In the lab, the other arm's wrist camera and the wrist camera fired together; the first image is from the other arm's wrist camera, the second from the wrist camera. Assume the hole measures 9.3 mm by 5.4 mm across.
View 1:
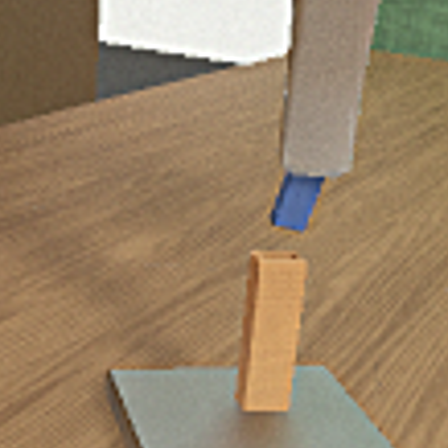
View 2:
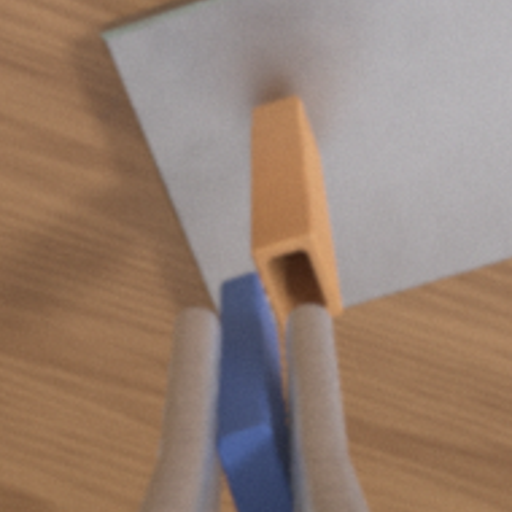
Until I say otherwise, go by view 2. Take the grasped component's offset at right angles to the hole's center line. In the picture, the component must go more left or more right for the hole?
More right
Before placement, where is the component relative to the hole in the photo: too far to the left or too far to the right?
It's too far to the left.
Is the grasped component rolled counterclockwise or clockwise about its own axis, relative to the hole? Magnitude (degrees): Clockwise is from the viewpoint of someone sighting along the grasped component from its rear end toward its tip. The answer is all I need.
Clockwise, 2 deg
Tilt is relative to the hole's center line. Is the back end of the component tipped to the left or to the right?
right
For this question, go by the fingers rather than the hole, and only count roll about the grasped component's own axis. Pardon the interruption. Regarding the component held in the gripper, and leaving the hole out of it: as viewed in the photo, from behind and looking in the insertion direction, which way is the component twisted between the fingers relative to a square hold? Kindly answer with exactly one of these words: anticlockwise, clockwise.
anticlockwise
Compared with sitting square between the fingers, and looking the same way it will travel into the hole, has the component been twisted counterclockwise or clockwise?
counterclockwise
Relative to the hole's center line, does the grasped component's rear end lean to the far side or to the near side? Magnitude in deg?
Near side, 14 deg
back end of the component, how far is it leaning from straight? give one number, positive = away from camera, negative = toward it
-14°
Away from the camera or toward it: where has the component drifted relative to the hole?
Toward it
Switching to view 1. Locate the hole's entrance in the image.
(278, 256)
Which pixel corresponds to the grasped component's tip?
(286, 225)
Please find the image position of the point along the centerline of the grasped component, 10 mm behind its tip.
(300, 187)
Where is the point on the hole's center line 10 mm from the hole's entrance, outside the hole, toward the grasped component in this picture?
(283, 216)
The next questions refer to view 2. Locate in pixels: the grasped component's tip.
(248, 310)
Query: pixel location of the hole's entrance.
(297, 284)
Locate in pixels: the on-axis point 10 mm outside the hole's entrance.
(301, 341)
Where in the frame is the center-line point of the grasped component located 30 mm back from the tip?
(256, 468)
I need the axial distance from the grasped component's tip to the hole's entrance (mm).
6 mm
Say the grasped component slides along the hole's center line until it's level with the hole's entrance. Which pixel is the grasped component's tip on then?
(249, 277)
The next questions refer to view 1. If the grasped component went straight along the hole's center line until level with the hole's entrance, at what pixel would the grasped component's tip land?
(283, 249)
